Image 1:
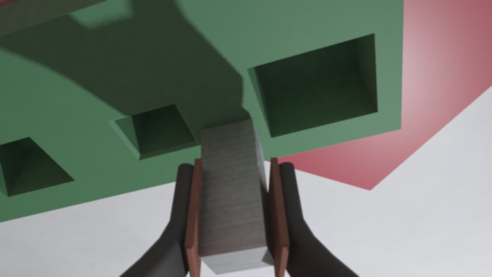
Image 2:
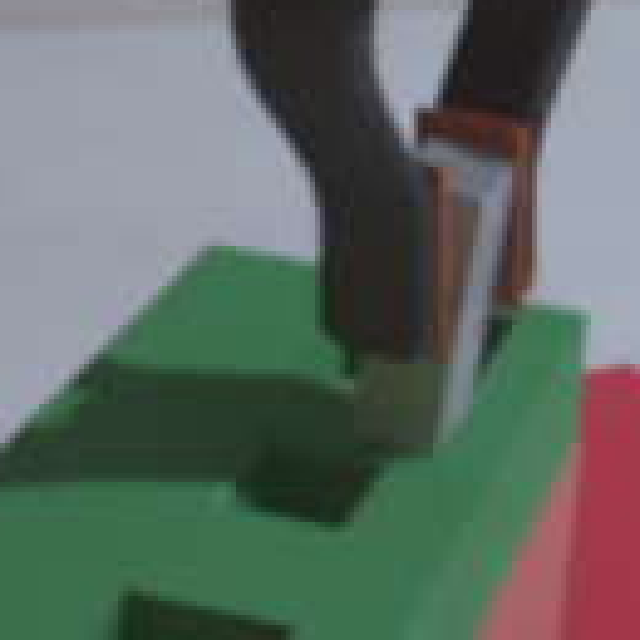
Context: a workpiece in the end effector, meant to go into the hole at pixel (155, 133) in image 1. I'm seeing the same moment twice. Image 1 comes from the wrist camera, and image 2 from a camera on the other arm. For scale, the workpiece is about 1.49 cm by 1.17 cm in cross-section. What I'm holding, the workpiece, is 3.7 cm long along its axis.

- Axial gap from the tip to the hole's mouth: 0.7 mm
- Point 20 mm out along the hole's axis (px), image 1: (145, 190)
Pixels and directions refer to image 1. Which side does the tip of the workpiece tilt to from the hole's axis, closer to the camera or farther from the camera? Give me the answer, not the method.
Closer
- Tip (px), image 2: (409, 421)
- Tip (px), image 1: (232, 137)
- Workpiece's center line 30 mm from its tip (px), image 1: (238, 234)
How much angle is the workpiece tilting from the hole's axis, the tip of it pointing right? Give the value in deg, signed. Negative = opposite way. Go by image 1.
-2
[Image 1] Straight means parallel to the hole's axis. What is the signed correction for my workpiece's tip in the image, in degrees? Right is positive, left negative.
2°
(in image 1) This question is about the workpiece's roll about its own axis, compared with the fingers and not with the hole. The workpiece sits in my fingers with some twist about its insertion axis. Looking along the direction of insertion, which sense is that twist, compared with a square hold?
Counterclockwise
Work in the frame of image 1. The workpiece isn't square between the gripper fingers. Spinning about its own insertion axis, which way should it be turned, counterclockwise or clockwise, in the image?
clockwise
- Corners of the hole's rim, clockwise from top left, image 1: (113, 123), (174, 106), (195, 143), (139, 157)
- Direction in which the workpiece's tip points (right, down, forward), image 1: [-0.07, -0.77, 0.64]
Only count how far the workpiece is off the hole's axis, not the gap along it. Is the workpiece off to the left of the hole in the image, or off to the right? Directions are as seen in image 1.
It's off to the right.
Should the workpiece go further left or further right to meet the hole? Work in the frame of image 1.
left
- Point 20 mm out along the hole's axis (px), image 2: (313, 335)
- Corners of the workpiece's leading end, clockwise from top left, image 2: (385, 386), (467, 410), (434, 457), (349, 431)
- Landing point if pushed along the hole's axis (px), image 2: (409, 426)
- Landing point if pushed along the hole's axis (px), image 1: (232, 135)
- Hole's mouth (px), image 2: (303, 480)
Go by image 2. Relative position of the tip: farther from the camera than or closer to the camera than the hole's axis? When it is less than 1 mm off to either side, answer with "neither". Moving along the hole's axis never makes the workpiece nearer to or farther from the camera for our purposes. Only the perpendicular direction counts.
Farther
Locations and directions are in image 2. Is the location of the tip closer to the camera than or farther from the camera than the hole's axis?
Farther
